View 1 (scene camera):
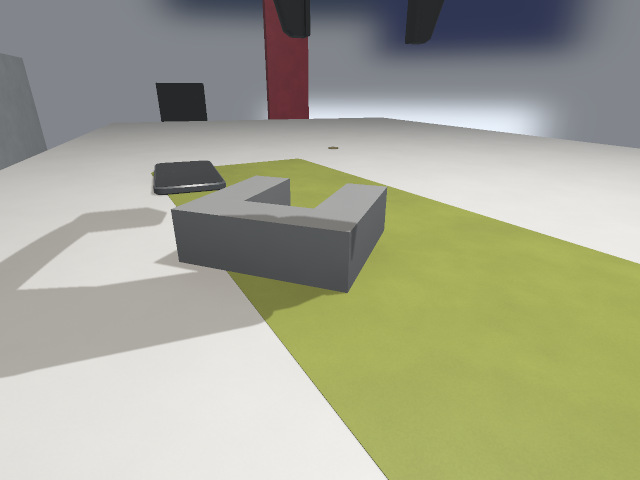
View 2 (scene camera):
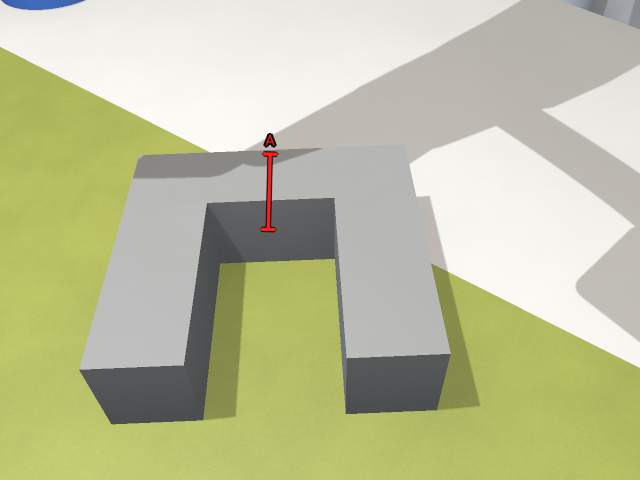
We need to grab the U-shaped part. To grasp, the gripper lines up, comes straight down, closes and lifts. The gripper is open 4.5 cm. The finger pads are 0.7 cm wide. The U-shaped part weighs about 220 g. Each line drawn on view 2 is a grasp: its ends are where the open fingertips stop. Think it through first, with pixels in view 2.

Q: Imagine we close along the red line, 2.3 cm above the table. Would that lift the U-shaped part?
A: Open fingertips: [270, 154] and [268, 229]
Way in: clear.
The fingers overlap it by 1.1 cm from their tips.
Width at the pads: 2.9 cm
Once gripped, the pads press on it head-on.
Weight: about 220 g
Center of mass: [273, 256], 2.7 cm horizontally from the middle of where it's gripped
The pads can hold that.
Answer: Yes.
